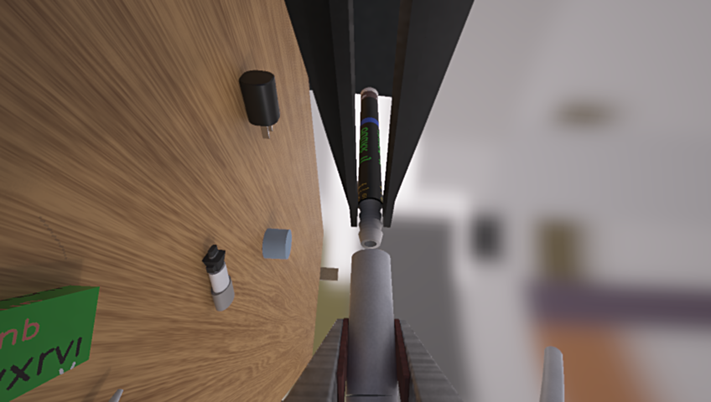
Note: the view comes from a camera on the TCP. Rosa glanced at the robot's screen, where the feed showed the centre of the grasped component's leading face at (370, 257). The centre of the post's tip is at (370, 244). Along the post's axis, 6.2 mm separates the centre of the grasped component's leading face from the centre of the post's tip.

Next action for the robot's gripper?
It's lined up and straight, so guide it straight on.
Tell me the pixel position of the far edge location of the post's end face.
(370, 248)
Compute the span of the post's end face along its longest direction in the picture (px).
20 px
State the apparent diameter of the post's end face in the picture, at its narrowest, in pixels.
10 px
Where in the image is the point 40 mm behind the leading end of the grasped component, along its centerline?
(371, 372)
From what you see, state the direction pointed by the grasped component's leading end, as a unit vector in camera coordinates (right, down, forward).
[0.03, -0.79, 0.61]
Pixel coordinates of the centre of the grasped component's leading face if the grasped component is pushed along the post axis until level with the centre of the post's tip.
(370, 244)
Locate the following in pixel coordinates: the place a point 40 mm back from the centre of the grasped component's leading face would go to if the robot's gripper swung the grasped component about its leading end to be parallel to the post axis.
(371, 372)
